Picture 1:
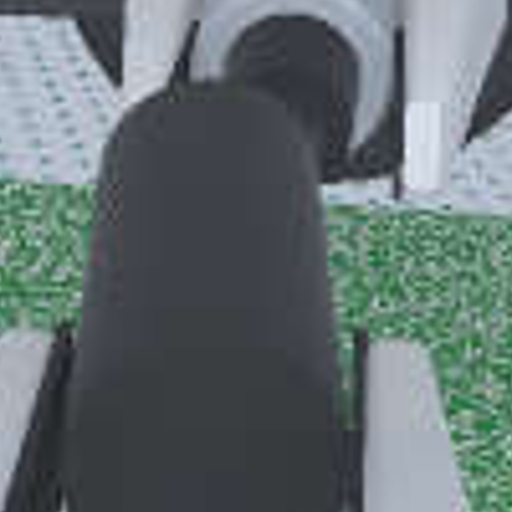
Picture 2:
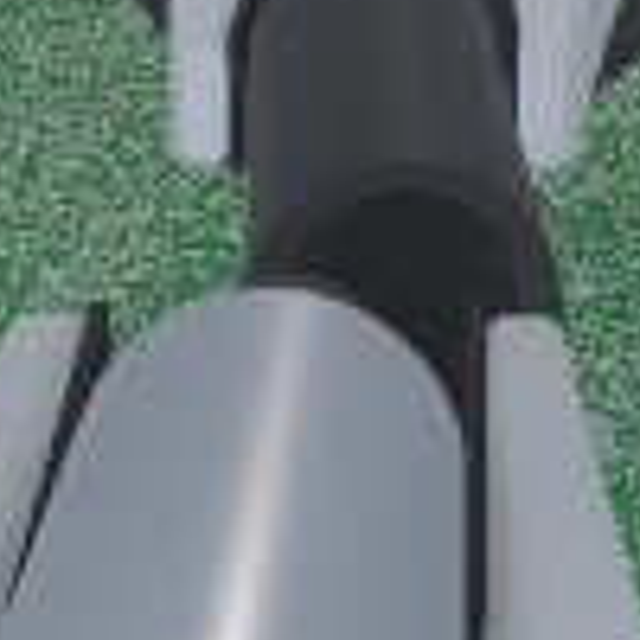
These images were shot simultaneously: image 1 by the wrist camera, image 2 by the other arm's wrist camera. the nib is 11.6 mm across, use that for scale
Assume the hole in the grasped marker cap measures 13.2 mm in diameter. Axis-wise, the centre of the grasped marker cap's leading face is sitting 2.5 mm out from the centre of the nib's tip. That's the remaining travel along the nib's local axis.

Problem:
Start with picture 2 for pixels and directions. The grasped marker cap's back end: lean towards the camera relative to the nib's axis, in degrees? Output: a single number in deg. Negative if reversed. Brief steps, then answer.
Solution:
Leading end at (404, 312)
30 mm back along its center line: (379, 119)
If it were straight, that would be at (417, 144)
The difference has a component of 20.4 px nearer to the camera
At about 15.75 px/mm, that's 20.4 / 15.75 = 1.3 mm
Its back end leans asin(1.3 / 30) = 2° that way, so its leading end points further from the camera
=> 2
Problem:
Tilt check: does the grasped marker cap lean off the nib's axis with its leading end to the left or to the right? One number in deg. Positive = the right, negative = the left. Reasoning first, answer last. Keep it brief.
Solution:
Leading end at (404, 312)
30 mm back along its center line: (379, 119)
If it were straight, that would be at (417, 144)
The difference has a component of 41.6 px to the left
At about 16.32 px/mm, that's 41.6 / 16.32 = 2.5 mm
Its back end leans asin(2.5 / 30) = 5° that way, so its leading end points to the right
=> 5
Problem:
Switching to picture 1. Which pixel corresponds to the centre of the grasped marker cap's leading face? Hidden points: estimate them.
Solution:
(208, 179)
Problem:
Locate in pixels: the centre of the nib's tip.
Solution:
(281, 167)
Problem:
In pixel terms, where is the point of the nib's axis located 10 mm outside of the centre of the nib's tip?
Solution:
(274, 227)
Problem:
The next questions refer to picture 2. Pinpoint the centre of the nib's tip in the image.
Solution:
(297, 329)
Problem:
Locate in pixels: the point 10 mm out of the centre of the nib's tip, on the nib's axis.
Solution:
(310, 263)
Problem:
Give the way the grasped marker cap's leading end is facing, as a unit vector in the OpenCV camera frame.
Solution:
[0.09, 0.24, -0.97]
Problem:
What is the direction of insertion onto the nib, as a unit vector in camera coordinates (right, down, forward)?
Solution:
[0.01, 0.18, -0.98]
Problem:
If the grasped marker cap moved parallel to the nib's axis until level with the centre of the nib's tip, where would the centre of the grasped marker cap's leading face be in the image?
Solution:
(402, 330)
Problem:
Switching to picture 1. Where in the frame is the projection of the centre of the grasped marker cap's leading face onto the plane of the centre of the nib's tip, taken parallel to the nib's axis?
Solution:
(211, 165)
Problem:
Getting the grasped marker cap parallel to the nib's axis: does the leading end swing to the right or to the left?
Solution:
right
